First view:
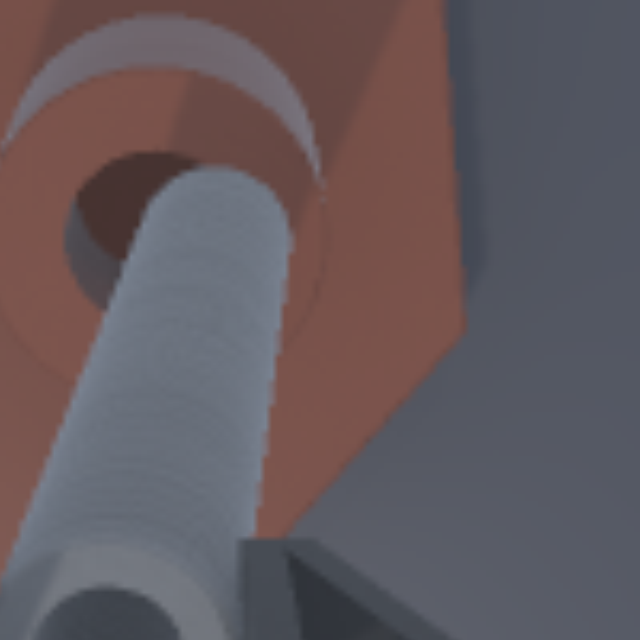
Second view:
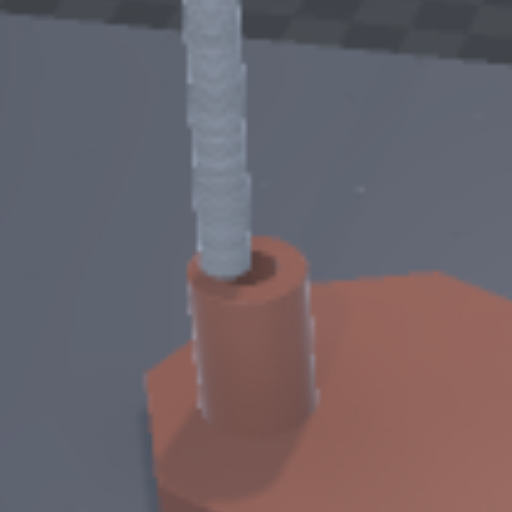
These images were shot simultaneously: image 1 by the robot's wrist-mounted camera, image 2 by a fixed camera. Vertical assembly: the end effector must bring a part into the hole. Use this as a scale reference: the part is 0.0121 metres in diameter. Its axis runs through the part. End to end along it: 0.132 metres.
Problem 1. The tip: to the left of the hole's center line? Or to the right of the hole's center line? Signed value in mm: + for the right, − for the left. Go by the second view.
-4.9
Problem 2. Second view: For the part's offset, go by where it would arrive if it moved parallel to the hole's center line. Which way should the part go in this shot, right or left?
It should go right.
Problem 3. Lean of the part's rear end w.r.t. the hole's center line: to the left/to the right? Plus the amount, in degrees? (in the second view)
2.1° right
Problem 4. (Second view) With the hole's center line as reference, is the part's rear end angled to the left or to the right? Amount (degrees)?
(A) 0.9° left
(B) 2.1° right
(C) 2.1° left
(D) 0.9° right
B
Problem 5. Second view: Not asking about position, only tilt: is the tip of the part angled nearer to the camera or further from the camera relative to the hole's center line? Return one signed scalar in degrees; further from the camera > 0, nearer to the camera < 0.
+1.0
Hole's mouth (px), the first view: (154, 239)
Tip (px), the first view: (215, 241)
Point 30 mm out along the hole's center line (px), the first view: (147, 306)
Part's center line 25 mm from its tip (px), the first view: (202, 291)
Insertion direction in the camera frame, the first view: [0.03, -0.24, 0.97]
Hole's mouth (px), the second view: (246, 268)
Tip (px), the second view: (225, 263)
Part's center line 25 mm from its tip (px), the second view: (220, 169)
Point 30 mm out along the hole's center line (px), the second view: (236, 153)
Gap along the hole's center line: 1.6 mm
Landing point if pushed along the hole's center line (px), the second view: (225, 269)
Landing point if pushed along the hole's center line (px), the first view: (215, 237)
